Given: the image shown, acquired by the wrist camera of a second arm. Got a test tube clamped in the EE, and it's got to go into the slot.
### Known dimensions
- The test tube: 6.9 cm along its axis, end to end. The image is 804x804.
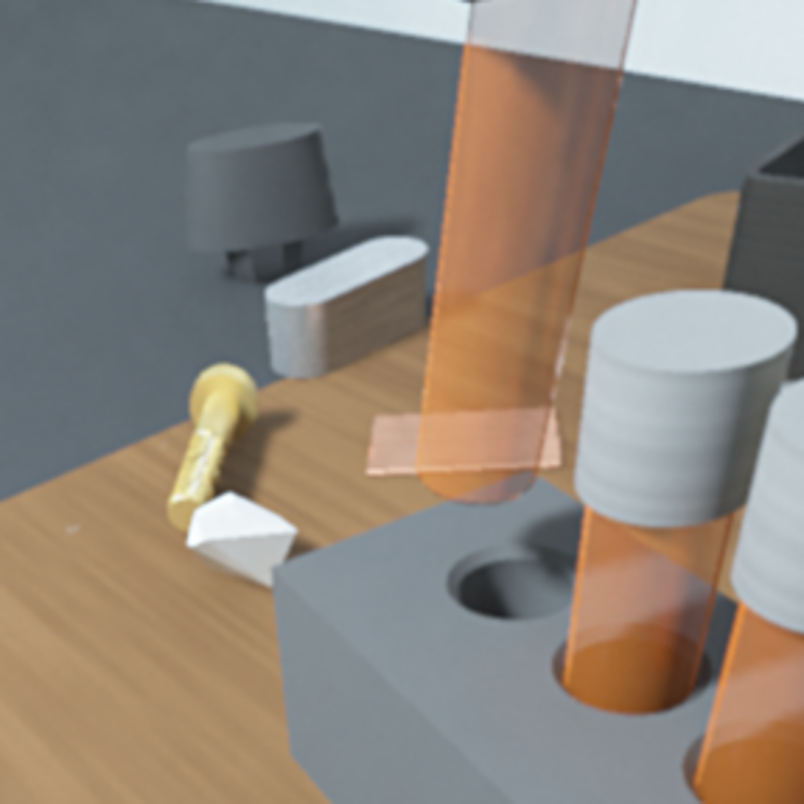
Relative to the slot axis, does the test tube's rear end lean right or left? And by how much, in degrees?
right, 6 deg
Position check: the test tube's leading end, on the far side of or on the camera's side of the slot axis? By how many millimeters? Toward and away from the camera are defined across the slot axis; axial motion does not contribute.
far side, 0.8 mm
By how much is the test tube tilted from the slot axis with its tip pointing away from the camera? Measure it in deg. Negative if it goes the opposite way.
3
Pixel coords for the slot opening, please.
[516, 580]
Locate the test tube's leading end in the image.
[475, 476]
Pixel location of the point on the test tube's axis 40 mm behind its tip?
[538, 87]
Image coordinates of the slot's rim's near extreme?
[514, 614]
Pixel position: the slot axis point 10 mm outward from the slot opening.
[521, 510]
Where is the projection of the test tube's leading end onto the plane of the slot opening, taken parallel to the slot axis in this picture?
[470, 577]
